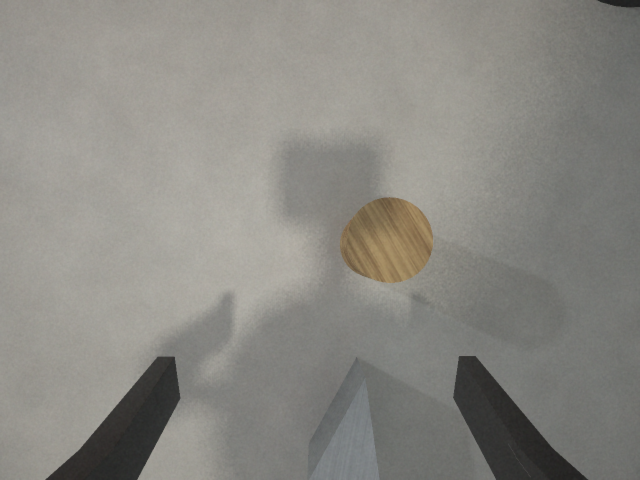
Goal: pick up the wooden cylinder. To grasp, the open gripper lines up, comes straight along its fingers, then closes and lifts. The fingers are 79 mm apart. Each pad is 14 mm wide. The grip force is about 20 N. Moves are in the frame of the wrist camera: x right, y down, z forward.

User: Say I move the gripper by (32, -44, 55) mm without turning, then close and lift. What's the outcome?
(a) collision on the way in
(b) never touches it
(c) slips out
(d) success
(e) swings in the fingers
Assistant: d

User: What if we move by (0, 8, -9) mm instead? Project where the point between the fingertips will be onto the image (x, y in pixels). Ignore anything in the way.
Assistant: (316, 424)
